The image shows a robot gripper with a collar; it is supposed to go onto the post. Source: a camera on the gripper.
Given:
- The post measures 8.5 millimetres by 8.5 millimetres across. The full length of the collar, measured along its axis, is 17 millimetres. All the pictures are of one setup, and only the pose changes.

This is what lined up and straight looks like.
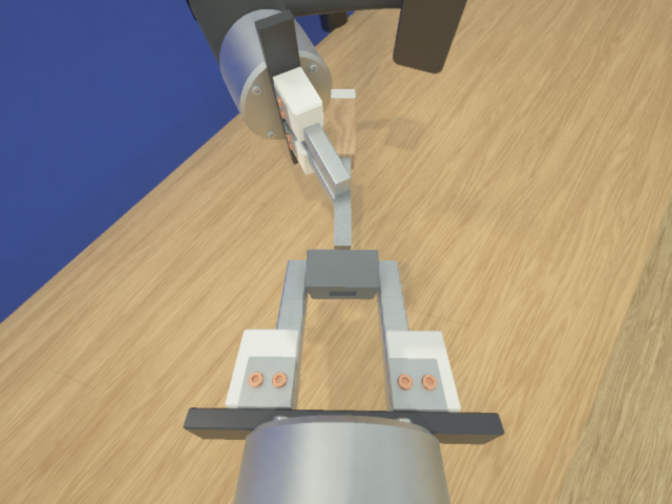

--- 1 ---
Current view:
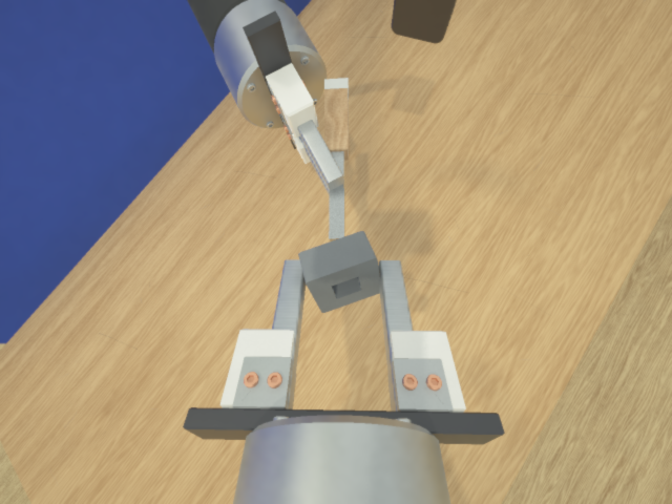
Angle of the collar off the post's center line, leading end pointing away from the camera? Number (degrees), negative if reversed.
29
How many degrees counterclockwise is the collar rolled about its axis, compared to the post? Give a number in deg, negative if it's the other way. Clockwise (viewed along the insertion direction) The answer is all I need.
3
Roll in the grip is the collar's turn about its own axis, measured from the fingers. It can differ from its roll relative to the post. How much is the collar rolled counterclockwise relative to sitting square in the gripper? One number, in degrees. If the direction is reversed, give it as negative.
10
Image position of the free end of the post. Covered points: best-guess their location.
(337, 240)
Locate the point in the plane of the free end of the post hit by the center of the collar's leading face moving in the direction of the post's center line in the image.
(337, 233)
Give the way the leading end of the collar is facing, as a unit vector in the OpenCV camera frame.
[-0.27, -0.75, 0.60]

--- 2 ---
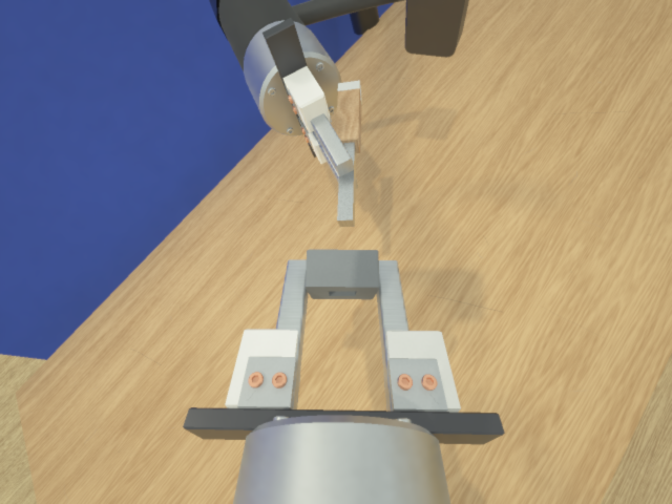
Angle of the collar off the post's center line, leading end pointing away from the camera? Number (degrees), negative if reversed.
-1
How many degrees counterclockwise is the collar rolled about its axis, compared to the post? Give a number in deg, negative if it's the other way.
-10
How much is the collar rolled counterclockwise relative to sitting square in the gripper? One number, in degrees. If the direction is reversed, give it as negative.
0
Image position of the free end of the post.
(346, 223)
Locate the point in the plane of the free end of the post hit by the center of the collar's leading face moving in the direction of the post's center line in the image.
(344, 216)
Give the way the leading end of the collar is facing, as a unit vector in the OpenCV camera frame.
[0.01, -0.95, 0.32]

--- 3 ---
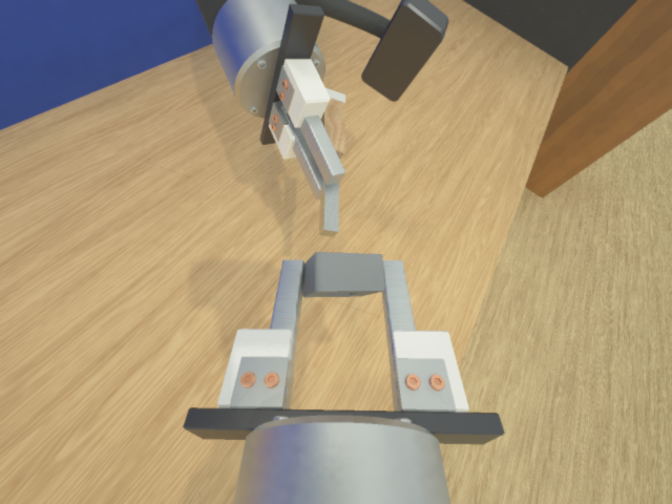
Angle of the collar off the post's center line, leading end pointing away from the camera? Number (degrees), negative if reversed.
-6
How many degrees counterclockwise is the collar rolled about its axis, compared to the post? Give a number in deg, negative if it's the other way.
6
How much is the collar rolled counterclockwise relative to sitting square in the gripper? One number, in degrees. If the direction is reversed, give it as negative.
-18
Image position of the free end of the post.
(328, 233)
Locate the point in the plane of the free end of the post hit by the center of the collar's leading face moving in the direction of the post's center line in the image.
(340, 223)
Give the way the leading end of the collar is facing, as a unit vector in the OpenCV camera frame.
[-0.04, -0.97, 0.23]

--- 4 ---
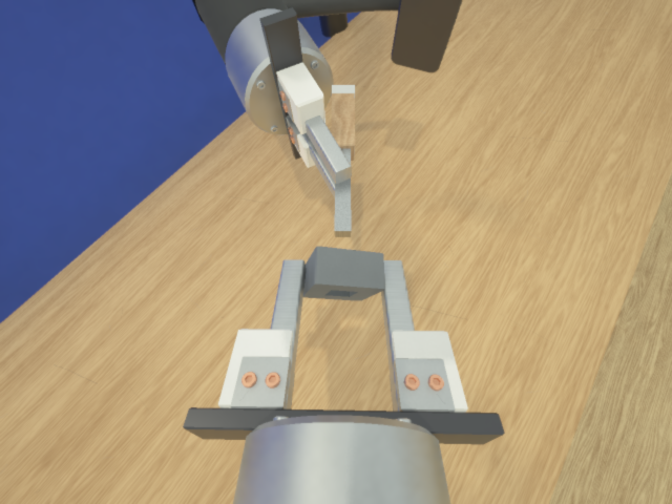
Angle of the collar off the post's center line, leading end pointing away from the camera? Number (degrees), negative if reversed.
0
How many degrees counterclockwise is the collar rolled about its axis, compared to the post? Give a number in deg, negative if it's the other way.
-17
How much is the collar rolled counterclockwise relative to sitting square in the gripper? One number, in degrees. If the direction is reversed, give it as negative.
-17
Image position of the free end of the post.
(342, 234)
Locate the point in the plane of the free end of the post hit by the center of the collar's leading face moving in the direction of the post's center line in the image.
(341, 231)
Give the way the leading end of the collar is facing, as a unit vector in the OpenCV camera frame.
[0.01, -0.94, 0.34]

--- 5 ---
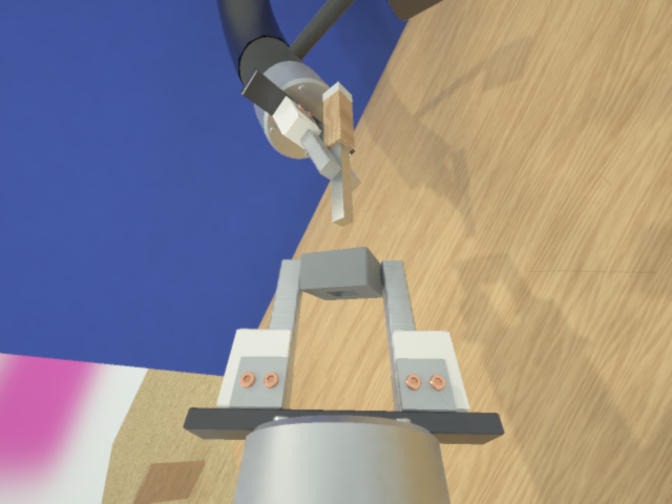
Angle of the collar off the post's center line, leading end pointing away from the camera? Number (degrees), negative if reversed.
-2
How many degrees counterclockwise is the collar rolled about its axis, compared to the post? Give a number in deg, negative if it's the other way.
-20
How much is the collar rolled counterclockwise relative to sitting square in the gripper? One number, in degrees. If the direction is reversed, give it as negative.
20
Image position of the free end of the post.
(342, 222)
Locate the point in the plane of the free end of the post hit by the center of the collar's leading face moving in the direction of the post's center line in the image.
(341, 213)
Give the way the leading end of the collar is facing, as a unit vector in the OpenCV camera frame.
[0.01, -0.95, 0.32]

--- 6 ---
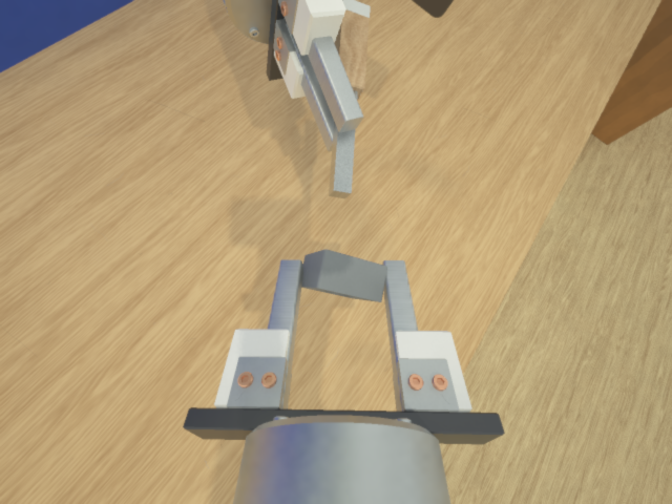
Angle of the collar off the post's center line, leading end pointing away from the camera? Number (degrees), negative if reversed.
2
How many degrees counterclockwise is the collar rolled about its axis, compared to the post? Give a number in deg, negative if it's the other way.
-6
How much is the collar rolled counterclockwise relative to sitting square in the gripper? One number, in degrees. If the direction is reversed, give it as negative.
-24
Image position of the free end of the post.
(339, 194)
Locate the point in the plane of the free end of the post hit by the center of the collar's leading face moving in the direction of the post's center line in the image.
(347, 203)
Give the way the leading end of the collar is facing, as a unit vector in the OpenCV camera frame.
[0.20, -0.96, 0.18]

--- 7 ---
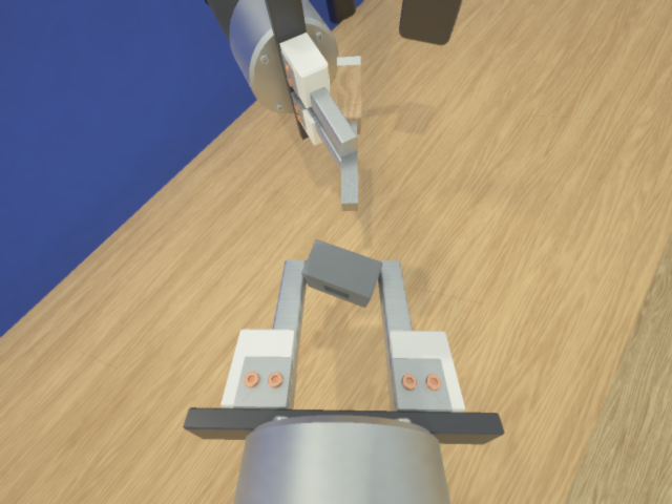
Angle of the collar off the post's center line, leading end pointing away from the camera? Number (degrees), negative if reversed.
0
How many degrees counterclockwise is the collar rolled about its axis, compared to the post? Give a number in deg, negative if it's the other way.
-3
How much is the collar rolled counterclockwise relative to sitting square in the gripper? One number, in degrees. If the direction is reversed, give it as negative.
0
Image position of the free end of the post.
(349, 207)
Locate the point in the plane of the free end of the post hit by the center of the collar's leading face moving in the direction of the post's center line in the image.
(348, 210)
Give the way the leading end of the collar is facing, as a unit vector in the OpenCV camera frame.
[0.36, -0.89, 0.28]
